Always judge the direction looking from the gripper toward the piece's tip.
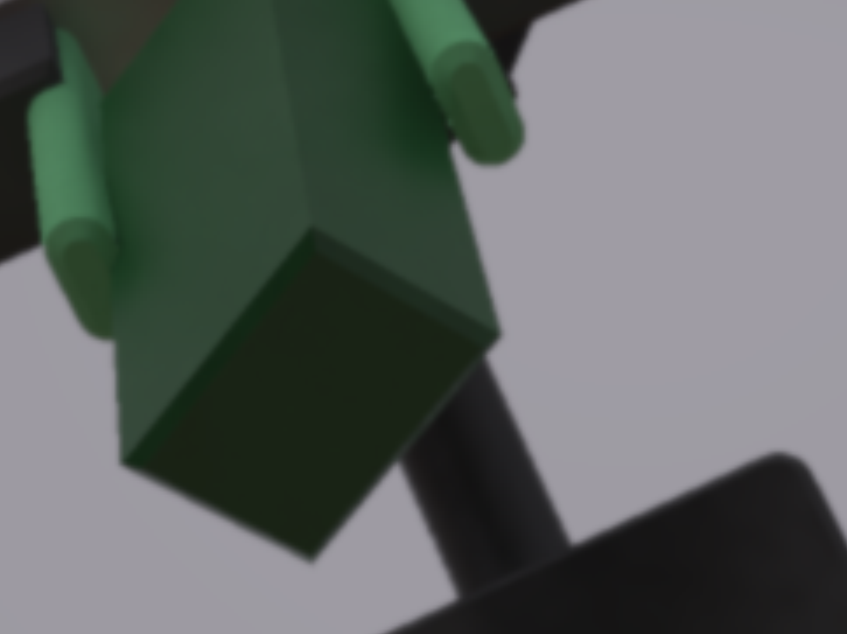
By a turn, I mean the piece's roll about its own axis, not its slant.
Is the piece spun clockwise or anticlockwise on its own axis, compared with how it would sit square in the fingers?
Clockwise
